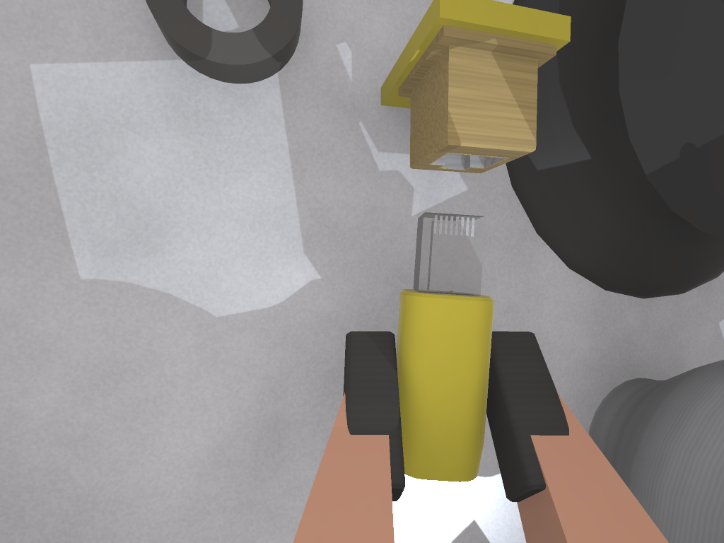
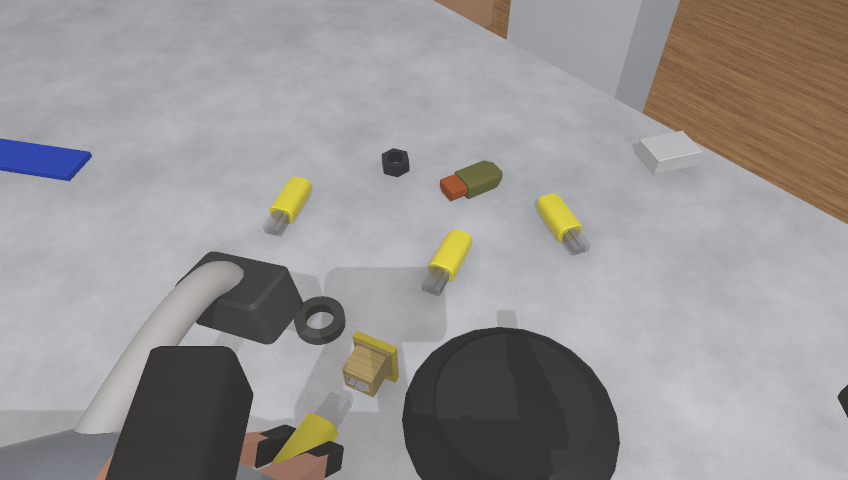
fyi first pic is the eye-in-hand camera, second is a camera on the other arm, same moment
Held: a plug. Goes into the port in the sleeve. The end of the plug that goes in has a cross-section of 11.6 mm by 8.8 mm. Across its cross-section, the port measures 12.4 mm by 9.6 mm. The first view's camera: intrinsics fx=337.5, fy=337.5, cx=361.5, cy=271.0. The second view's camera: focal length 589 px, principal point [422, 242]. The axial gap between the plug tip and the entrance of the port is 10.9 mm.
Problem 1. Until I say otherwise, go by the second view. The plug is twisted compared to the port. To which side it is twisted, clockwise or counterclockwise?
Counterclockwise
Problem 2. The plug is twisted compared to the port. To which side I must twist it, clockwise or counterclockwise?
Clockwise
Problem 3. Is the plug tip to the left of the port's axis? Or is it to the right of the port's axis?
Left
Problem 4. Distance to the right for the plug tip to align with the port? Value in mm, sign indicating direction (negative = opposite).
3.1
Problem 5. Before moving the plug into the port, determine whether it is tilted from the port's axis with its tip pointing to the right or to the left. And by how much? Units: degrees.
Right, 4°
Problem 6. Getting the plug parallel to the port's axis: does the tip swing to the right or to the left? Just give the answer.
Left
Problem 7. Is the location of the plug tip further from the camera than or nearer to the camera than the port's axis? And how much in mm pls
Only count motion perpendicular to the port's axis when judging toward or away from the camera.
Further, 1.3 mm
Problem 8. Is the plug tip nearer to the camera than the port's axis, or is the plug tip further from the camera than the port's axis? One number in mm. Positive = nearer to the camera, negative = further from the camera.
-1.3
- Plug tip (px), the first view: [450, 216]
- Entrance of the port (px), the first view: [467, 161]
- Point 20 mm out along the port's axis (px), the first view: [465, 263]
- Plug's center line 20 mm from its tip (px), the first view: [443, 318]
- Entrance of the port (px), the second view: [357, 383]
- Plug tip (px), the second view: [341, 398]
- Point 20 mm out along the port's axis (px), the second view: [337, 416]
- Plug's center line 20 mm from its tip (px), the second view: [317, 431]
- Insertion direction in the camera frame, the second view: [0.43, -0.67, 0.61]
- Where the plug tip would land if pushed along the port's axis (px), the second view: [352, 381]
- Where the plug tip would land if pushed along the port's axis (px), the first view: [451, 160]
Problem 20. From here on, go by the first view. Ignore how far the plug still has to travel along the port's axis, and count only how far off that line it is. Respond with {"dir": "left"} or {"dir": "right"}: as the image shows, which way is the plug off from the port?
{"dir": "left"}
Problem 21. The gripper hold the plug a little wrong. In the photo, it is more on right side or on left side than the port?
Left side
